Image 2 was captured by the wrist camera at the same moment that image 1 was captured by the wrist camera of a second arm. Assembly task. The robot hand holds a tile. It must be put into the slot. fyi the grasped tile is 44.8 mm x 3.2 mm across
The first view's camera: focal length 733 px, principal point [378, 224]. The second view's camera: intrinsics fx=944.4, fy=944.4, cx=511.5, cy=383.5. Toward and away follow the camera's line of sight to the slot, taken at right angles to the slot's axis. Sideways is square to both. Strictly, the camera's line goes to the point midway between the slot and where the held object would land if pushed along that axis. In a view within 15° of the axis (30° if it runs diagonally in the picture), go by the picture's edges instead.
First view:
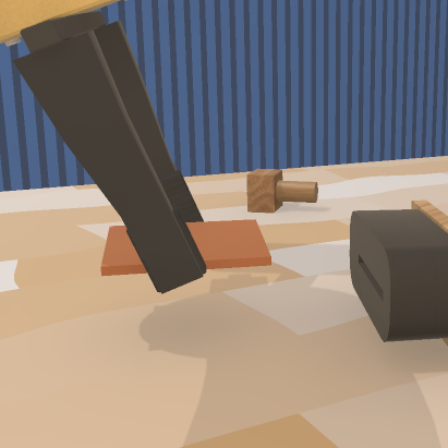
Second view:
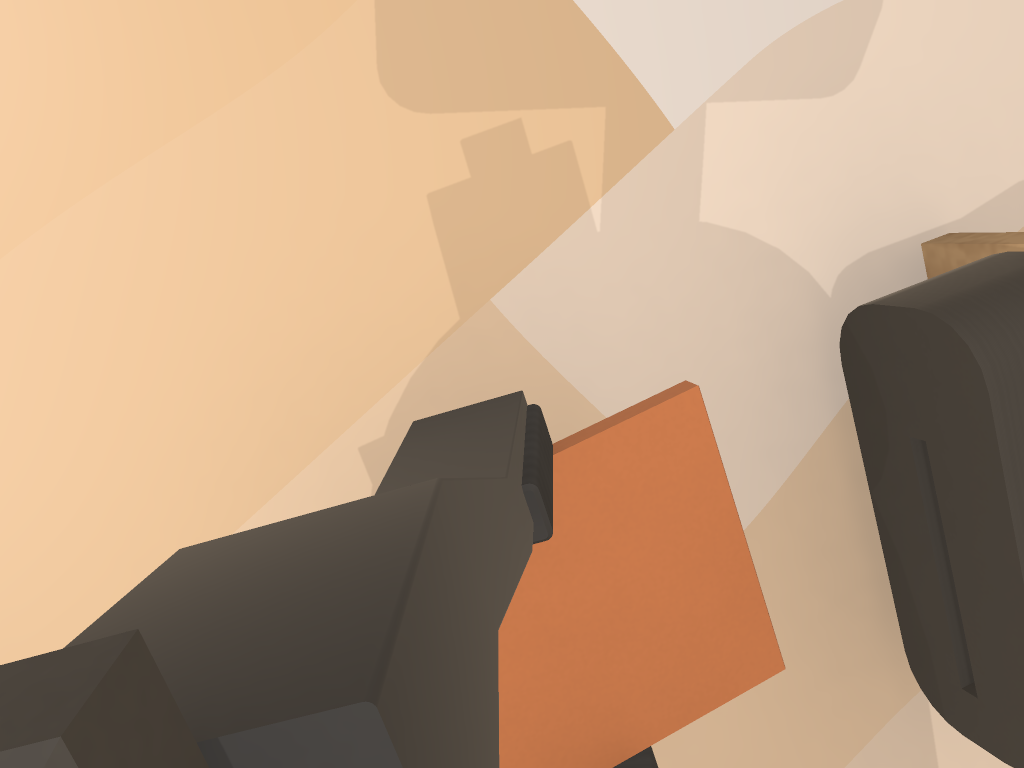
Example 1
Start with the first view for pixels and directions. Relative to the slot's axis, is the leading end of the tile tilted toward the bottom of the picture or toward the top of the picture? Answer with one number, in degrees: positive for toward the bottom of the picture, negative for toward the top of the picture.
-1
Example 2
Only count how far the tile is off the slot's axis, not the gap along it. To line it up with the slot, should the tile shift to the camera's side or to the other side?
the camera's side
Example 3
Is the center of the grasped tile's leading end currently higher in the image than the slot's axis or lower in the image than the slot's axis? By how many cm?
1.42 cm higher
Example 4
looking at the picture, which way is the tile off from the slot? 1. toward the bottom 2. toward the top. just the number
2
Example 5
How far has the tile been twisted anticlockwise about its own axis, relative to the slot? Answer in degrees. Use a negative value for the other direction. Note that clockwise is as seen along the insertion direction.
-4
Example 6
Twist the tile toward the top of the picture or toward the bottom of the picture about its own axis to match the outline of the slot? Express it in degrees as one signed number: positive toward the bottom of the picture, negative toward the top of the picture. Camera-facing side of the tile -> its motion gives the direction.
-4
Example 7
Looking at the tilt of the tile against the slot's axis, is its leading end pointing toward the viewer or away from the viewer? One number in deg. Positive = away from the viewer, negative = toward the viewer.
4
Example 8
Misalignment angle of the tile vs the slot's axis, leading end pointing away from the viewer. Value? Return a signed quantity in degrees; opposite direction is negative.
4
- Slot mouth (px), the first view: [369, 276]
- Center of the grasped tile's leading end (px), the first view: [263, 240]
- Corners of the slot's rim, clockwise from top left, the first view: [358, 254], [383, 291], [383, 301], [358, 263]
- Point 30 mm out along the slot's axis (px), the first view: [284, 279]
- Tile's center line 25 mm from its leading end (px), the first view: [193, 244]
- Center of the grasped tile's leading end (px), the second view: [738, 530]
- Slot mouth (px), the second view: [944, 570]
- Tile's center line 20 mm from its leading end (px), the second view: [609, 598]
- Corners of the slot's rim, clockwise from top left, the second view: [909, 436], [925, 441], [977, 698], [961, 688]
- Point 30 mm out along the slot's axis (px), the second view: [782, 647]
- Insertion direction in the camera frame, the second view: [0.91, -0.34, 0.23]
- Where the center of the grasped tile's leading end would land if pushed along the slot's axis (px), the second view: [952, 436]
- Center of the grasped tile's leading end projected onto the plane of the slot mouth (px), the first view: [358, 237]
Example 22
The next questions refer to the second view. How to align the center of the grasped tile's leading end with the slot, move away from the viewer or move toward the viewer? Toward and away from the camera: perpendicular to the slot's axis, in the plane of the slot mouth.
Away
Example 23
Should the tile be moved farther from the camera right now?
Yes
